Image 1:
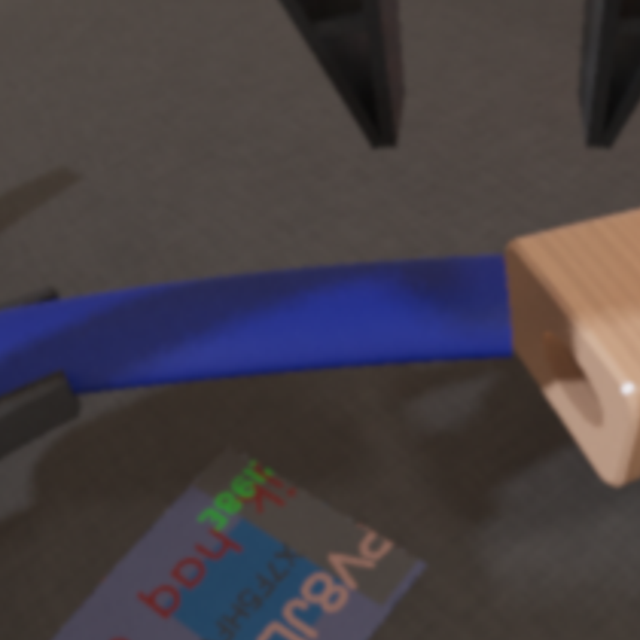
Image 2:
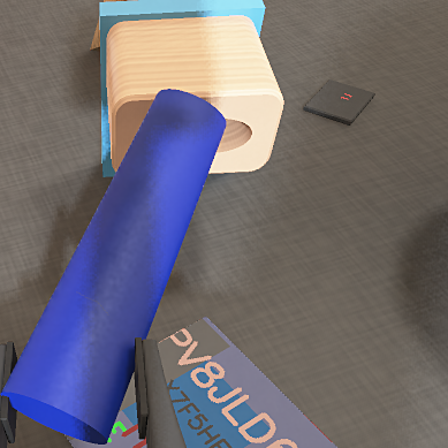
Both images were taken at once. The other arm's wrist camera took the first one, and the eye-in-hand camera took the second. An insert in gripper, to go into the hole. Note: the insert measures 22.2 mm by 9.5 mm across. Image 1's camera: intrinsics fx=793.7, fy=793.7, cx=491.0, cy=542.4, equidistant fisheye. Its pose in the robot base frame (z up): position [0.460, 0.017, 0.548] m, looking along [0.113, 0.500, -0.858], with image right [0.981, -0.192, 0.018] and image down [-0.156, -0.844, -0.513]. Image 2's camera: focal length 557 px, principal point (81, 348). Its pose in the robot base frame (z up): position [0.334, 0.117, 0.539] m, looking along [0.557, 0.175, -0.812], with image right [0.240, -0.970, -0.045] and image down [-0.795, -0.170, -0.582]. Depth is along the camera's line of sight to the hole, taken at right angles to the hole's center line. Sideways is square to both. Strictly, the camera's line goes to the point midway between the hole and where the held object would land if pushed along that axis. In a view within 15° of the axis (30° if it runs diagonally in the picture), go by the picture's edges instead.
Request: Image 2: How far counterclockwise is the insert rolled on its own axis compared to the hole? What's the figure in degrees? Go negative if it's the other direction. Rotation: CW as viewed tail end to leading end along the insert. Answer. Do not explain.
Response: -18
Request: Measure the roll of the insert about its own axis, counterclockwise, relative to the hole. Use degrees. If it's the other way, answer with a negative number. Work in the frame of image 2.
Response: -18
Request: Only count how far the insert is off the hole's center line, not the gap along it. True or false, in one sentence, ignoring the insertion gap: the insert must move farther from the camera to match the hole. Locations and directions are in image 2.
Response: True, it must move farther from the camera.
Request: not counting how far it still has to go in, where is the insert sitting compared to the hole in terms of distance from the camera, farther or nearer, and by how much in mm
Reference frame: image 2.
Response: nearer, 18.0 mm
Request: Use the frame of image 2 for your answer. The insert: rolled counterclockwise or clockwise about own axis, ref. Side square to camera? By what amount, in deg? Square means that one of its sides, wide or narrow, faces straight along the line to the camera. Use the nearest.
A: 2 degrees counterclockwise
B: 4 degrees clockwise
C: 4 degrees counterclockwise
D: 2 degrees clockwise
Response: D
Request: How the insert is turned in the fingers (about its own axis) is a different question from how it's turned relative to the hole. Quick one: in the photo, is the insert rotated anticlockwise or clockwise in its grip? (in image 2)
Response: It's rotated clockwise in its grip.
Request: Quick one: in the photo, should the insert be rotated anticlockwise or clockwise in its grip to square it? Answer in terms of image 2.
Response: It should be rotated anticlockwise in its grip.
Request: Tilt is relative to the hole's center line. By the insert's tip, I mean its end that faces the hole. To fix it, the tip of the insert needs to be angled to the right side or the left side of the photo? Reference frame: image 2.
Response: It needs to be angled to the left side.
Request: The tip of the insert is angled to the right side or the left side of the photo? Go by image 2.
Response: It is angled to the right side.
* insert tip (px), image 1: (507, 304)
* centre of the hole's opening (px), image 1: (572, 378)
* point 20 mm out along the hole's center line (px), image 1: (481, 410)
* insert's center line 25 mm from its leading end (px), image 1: (373, 311)
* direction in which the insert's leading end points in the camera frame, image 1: [1.00, -0.06, 0.05]
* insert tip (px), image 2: (191, 110)
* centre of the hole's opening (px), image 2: (212, 136)
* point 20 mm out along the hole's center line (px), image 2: (221, 175)
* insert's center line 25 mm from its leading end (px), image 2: (168, 162)
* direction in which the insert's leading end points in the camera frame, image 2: [0.35, -0.77, 0.53]
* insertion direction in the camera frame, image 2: [-0.01, -0.81, 0.58]
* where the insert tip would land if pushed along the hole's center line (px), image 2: (187, 91)
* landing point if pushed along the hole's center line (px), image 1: (554, 290)
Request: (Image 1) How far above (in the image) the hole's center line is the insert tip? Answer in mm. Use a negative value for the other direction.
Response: 17.7
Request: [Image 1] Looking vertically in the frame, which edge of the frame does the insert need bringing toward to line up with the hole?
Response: The bottom edge
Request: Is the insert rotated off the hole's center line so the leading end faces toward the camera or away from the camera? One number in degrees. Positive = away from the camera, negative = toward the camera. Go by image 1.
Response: -14
